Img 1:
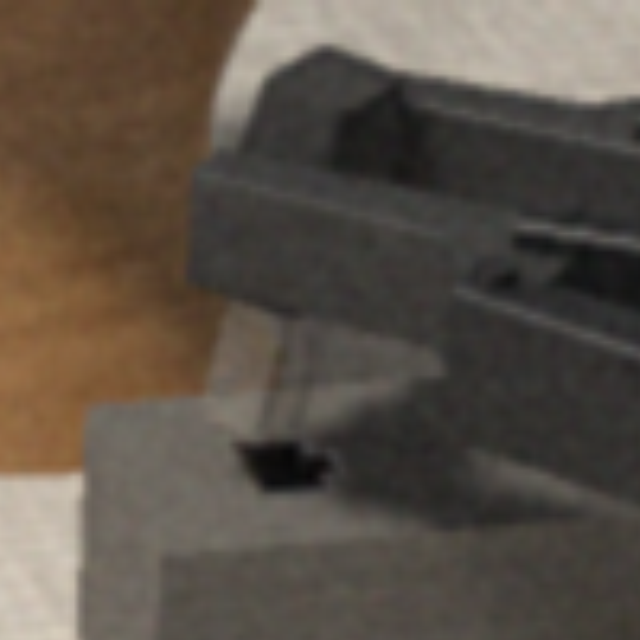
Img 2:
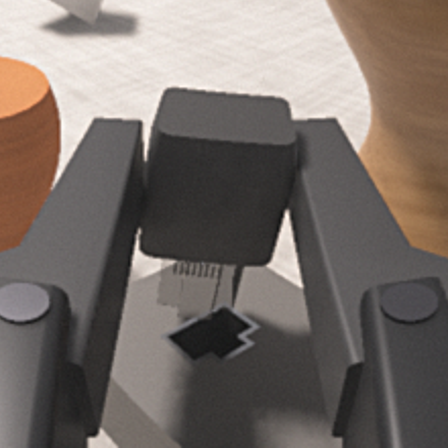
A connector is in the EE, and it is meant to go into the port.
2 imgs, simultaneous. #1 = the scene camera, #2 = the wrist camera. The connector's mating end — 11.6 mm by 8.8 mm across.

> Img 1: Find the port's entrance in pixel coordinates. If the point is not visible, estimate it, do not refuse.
(282, 467)
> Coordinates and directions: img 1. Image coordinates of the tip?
(248, 414)
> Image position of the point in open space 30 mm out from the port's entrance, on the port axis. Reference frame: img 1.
(300, 205)
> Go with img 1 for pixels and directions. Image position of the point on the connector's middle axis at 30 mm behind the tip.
(316, 150)
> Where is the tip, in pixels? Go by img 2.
(195, 293)
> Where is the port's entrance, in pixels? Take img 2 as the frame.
(210, 332)
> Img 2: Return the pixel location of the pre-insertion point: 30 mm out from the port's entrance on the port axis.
(210, 194)
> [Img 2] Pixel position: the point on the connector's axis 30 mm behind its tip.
(218, 163)
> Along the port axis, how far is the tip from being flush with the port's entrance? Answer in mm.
6 mm
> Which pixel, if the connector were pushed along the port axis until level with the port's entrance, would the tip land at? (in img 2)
(195, 317)
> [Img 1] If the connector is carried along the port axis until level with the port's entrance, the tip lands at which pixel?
(244, 468)
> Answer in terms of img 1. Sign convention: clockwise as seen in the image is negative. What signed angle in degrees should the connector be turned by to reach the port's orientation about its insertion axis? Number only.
40
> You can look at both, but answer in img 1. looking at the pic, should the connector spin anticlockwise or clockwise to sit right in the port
anticlockwise
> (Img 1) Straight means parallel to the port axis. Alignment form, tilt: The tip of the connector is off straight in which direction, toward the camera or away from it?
The tip is off straight by 3° toward the camera.
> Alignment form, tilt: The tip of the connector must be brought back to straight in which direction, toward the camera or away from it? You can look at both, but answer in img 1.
The tip must be brought back 3° away from the camera.
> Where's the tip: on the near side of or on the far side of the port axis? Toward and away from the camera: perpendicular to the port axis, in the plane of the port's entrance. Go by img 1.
near side
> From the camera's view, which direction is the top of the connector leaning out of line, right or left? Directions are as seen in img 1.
Right
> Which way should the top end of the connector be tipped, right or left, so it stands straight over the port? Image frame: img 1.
It should be tipped left.
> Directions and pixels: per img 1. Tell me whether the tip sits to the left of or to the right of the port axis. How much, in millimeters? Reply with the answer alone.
left, 4 mm
